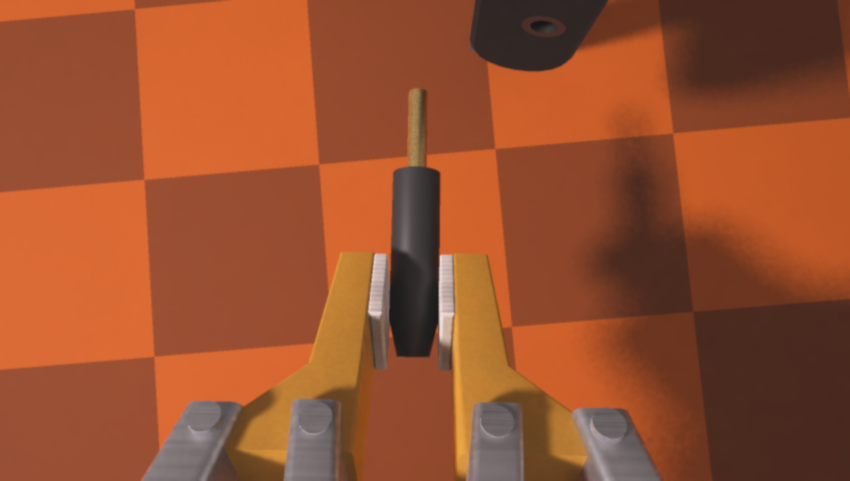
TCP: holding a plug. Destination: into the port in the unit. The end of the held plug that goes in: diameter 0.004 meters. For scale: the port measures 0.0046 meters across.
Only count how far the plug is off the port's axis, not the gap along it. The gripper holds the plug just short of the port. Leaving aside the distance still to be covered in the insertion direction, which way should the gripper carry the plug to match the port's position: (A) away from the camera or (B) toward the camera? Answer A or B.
B
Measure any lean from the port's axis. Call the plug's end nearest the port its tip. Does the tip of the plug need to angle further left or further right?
Further right
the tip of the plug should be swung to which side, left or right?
right
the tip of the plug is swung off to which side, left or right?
left
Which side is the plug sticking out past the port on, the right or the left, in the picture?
left
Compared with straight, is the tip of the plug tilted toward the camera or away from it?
The tip is tilted 8° away from the camera.
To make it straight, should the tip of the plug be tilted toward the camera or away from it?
The tip should be tilted 8° toward the camera.
